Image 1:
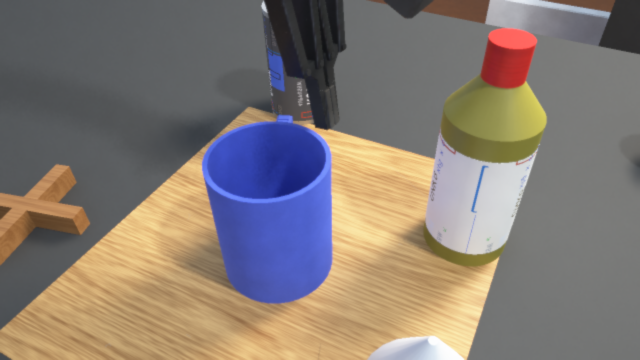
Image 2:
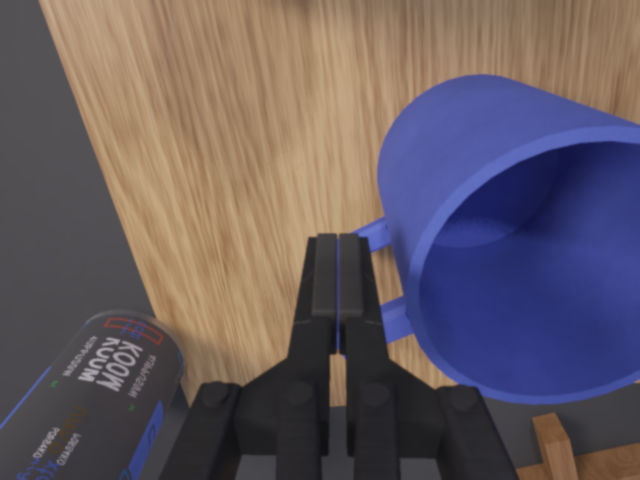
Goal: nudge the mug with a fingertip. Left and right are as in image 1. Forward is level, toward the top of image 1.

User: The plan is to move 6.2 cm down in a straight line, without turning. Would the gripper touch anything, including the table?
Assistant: Yes
